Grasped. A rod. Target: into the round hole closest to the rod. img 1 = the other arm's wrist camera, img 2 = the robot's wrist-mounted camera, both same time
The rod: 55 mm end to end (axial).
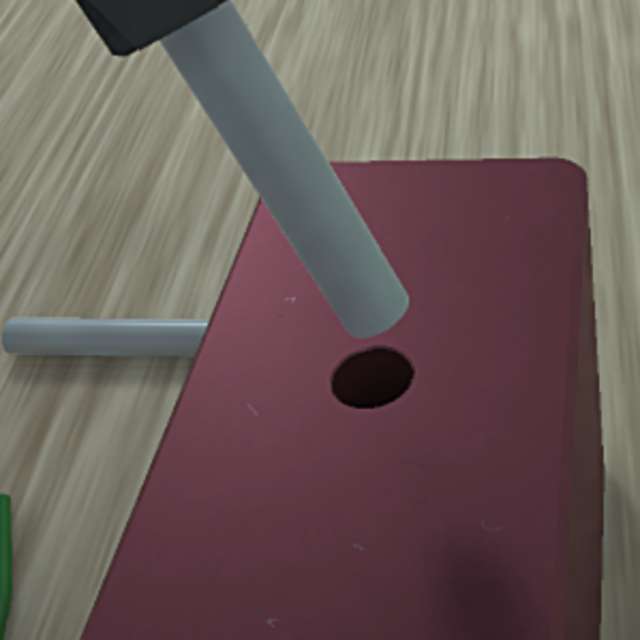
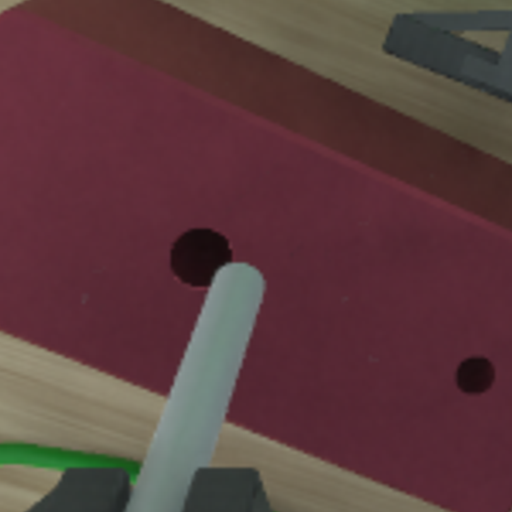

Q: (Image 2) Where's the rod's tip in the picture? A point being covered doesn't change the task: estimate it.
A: (239, 284)
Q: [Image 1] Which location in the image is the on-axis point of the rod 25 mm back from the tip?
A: (222, 63)
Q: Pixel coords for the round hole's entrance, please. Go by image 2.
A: (201, 258)
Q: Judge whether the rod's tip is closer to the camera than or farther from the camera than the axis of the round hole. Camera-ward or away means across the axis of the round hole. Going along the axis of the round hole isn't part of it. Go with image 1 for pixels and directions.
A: Closer
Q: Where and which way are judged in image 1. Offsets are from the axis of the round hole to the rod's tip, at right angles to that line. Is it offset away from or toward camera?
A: Toward
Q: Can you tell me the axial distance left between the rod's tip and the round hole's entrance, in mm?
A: 12.0 mm
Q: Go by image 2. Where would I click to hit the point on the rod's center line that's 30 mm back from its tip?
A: (170, 482)
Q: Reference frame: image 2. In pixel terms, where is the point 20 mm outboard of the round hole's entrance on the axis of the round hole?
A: (184, 319)
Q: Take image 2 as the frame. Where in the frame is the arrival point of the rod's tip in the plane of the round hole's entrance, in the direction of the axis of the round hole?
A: (244, 250)
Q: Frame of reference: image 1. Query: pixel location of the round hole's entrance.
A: (372, 376)
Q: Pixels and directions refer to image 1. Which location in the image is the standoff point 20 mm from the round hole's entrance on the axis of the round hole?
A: (334, 202)
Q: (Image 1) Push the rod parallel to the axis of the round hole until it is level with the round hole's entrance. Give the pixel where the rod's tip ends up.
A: (397, 412)
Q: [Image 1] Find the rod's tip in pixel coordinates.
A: (377, 312)
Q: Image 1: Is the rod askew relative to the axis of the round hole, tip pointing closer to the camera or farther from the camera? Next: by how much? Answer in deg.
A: Closer, 7 degrees
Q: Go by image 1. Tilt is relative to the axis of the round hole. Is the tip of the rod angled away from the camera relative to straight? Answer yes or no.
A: no
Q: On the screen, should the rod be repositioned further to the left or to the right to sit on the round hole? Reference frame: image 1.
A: It should be repositioned further to the left.
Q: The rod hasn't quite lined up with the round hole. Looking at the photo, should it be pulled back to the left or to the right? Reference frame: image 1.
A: It should be pulled back to the left.
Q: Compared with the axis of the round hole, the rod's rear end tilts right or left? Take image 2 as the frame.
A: Left
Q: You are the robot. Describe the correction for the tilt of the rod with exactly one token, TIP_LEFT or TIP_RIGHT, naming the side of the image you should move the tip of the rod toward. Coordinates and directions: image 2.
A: TIP_LEFT
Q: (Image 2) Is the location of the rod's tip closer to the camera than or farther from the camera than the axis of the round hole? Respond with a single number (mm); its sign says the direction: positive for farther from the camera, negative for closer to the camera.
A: -1.9
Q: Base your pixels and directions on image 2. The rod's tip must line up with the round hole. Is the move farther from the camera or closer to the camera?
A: Farther
